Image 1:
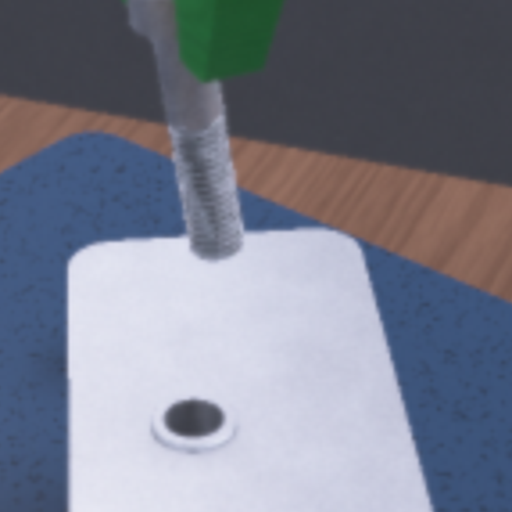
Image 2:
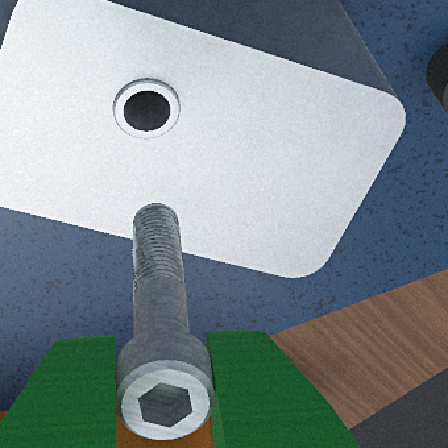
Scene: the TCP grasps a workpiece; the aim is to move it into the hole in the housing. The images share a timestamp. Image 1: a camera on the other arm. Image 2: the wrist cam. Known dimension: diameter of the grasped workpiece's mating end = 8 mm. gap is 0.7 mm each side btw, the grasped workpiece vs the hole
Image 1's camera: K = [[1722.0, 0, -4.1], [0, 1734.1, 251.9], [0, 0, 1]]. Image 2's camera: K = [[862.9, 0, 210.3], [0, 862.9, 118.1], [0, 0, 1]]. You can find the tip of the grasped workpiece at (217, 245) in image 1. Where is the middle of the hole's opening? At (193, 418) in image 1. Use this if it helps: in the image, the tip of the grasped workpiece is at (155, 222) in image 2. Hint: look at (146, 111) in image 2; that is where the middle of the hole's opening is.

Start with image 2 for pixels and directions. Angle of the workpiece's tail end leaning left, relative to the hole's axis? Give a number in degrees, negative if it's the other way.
1
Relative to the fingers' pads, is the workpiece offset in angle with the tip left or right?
Right
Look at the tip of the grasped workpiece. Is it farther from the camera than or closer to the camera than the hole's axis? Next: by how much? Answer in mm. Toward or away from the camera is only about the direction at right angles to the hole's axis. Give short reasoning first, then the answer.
Image 2: tip at (155, 222), hole at (146, 111)
Image 1: tip at (217, 245), hole at (193, 418)
Let g be the gap along the axis, d the offset away from image 2's camera, and s the offset to the right in image 2
s ≈ -0.2 mm
In image 2 it looks 19.1 mm out along the axis: 0.5 g + 0.87 d = 19.1
In image 1 it looks 24.5 mm out along the axis: 0.78 g + 0.28 d + 0.56 s = 24.5
Solving: g = 29.8 mm, d = 4.8 mm
So: Farther, 4.8 mm
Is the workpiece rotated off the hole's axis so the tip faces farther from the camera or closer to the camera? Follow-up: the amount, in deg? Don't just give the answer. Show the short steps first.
If it were straight, the workpiece would be seen about 37° from end-on
It's seen about 29° from end-on
Its tail end leans 37 - 29 = 8° closer to the camera, so its tip points farther from the camera
So: Farther, 8°
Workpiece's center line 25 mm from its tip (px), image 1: (192, 99)
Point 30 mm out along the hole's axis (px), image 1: (187, 252)
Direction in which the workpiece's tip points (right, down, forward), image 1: [0.21, 0.78, 0.59]
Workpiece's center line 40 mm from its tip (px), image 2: (163, 375)
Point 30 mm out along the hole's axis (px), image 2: (155, 200)
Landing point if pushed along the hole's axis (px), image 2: (147, 131)
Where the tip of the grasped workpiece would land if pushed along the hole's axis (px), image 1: (222, 409)
